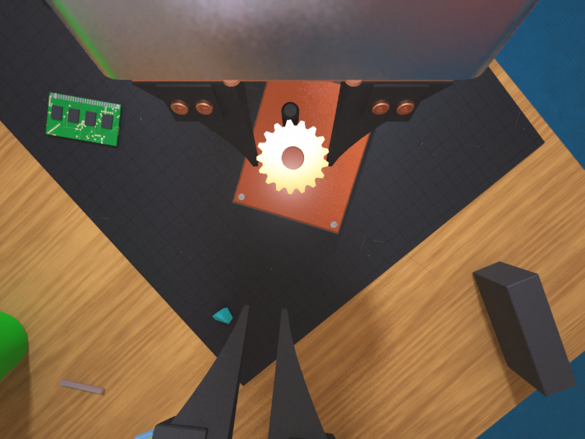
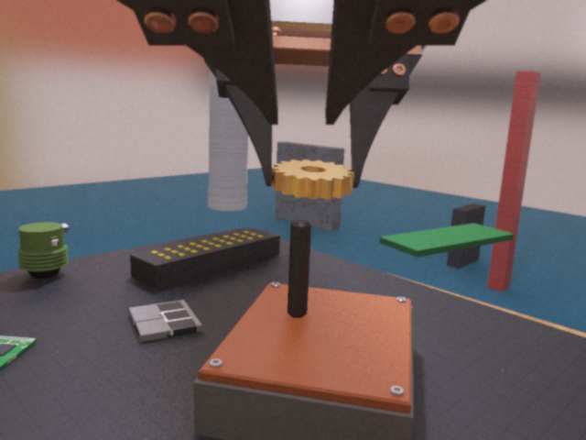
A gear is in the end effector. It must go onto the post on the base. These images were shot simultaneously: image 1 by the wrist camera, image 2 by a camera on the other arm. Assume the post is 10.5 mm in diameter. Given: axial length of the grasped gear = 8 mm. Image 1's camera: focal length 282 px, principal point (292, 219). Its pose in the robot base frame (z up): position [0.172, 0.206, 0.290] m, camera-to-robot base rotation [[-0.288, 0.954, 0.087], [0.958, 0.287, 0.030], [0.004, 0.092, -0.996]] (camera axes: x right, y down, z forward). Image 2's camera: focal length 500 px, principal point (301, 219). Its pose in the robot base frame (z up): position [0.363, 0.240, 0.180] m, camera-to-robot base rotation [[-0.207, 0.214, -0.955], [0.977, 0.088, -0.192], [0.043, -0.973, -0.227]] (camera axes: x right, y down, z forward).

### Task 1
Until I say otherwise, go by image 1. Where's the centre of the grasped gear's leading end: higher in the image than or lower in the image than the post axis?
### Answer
Lower
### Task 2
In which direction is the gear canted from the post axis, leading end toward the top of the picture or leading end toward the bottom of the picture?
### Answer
Up
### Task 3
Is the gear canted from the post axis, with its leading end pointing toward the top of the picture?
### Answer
Yes
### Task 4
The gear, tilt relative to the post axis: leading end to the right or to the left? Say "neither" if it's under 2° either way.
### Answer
neither
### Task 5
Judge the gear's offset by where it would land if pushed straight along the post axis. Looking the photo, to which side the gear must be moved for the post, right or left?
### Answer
Left
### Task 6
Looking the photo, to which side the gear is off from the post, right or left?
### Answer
Right
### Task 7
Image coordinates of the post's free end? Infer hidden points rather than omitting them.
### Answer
(290, 110)
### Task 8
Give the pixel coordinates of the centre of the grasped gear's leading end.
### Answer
(292, 158)
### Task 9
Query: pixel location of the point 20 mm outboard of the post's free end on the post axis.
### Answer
(290, 98)
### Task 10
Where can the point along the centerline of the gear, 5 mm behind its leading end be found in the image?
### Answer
(292, 158)
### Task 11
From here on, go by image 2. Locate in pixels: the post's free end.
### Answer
(301, 220)
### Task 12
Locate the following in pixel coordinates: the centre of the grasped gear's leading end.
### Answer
(311, 187)
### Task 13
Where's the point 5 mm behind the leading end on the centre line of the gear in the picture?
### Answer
(312, 176)
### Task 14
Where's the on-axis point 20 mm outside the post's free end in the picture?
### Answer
(302, 180)
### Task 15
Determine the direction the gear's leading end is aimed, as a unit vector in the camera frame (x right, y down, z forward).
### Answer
[-0.07, 0.94, 0.33]
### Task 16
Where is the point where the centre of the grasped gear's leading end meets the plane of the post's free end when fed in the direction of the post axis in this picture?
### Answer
(309, 236)
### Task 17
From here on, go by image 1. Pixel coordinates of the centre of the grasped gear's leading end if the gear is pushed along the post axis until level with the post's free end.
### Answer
(292, 162)
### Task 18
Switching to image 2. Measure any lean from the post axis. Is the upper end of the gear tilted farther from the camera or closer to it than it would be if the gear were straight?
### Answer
closer
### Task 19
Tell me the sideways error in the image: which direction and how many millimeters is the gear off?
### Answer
Right, 4.2 mm
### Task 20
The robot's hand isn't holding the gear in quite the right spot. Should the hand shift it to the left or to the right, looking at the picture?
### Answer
It should shift it to the left.
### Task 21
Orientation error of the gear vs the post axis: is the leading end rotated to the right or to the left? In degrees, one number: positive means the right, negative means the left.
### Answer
-1
